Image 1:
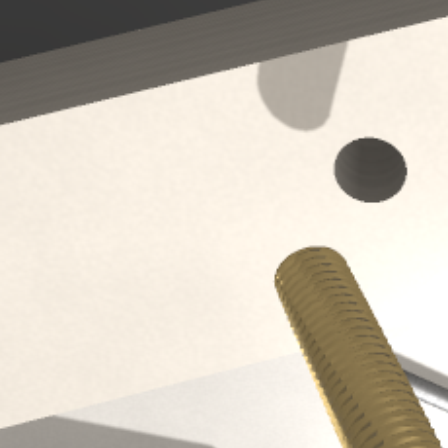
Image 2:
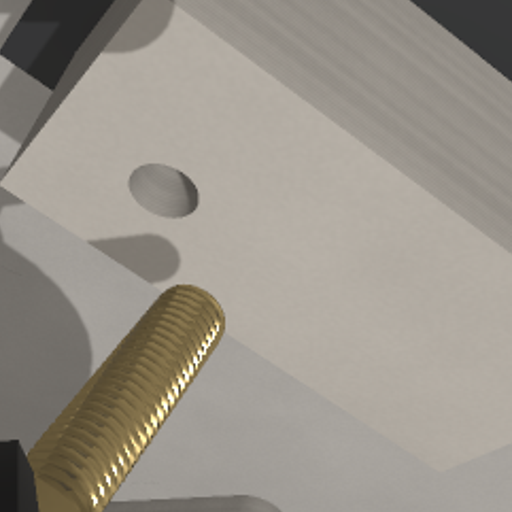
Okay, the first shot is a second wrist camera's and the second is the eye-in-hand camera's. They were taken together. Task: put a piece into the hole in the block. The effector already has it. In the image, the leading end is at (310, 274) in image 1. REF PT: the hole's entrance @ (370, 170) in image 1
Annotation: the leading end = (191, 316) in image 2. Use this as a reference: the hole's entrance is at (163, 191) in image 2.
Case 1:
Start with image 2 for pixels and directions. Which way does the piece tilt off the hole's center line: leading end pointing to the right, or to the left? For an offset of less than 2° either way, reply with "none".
right
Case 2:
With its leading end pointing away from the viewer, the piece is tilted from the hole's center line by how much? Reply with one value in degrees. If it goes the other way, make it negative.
17
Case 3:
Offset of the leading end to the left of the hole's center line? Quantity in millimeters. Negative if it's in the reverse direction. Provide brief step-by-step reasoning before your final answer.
Leading end at (191, 316), hole at (163, 191)
Gap along the axis ≈ 15.5 mm
Pushed straight in, it lands at (229, 214)
Its miss has a component of 69.2 px to the right
Scale that way ≈ 8.77 px/mm
Offset = 69.2 / 8.77 = 7.9 mm
Answer: -7.9
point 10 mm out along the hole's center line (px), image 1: (369, 209)
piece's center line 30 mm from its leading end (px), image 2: (57, 493)
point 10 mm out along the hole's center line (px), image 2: (136, 254)
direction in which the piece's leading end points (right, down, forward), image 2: [0.37, -0.44, 0.82]
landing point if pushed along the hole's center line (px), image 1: (318, 208)
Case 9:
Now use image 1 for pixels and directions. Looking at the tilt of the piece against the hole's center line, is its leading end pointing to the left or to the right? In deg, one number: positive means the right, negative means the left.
-19
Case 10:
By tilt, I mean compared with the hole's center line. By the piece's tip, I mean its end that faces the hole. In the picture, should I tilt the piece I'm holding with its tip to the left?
No
